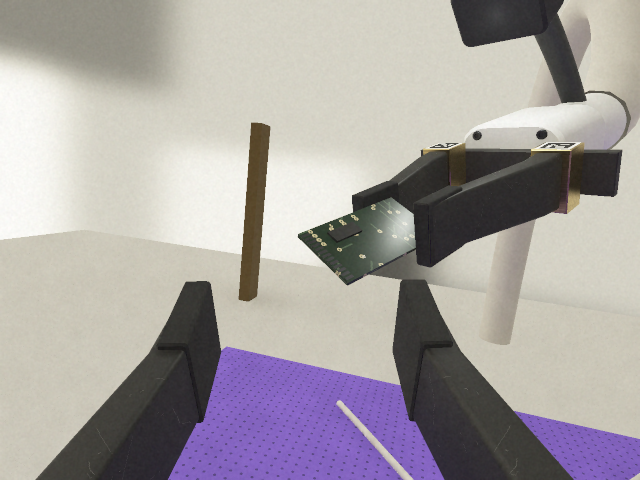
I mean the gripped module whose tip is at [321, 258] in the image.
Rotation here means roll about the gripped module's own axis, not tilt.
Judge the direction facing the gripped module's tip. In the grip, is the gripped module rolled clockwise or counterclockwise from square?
clockwise
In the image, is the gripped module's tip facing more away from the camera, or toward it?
toward
